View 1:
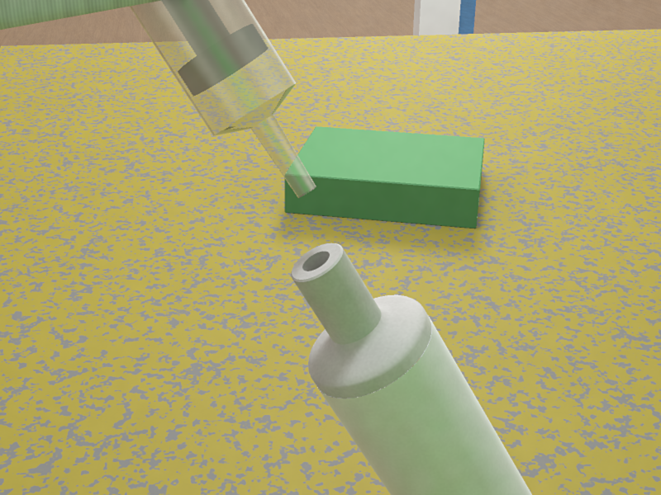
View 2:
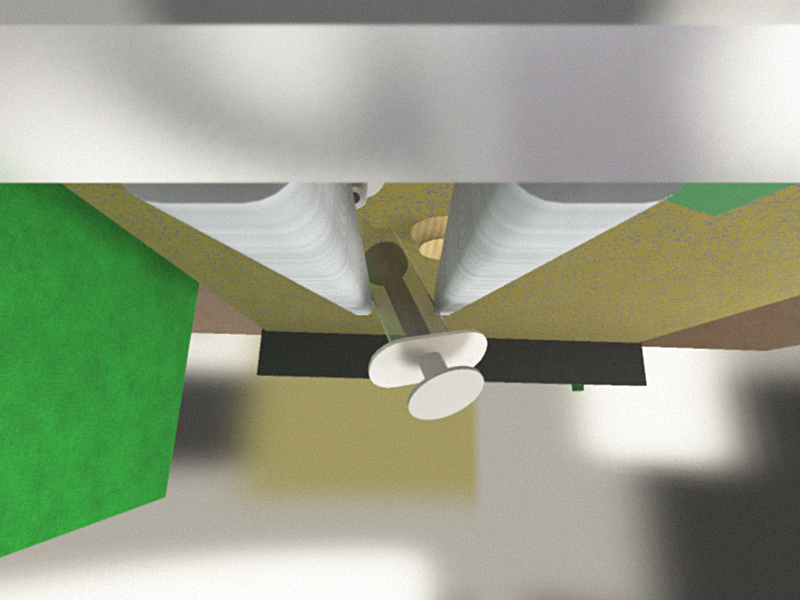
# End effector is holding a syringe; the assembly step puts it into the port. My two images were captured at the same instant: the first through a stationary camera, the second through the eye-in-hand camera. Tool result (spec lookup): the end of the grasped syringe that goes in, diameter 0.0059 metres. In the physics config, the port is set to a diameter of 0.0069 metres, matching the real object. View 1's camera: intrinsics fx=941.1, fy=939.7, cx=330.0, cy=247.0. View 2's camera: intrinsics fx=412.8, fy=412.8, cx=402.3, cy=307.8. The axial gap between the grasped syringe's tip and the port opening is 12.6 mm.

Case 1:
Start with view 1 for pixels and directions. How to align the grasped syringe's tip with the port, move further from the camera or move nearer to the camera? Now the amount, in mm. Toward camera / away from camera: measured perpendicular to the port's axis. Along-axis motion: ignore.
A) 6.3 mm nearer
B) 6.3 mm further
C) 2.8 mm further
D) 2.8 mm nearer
A
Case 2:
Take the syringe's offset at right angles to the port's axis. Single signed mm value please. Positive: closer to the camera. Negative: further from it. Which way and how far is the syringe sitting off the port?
-6.3
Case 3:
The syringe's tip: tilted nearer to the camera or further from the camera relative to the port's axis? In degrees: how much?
nearer, 18 degrees
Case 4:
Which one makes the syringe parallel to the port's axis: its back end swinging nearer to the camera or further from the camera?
nearer
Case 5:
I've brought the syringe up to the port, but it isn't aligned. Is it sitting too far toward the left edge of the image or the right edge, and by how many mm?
The right edge, 6.4 mm
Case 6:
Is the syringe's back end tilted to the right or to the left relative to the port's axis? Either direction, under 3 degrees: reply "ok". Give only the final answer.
ok
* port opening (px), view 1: [316, 261]
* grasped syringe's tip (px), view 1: [307, 192]
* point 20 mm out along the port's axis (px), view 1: [271, 190]
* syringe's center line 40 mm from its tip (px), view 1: [208, 36]
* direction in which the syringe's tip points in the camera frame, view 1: [0.53, 0.83, 0.15]
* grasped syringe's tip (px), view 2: [365, 222]
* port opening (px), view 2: [353, 197]
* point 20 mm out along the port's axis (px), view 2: [349, 220]
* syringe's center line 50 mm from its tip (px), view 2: [395, 287]
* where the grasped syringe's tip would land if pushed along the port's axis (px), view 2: [366, 208]
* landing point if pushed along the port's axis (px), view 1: [333, 235]
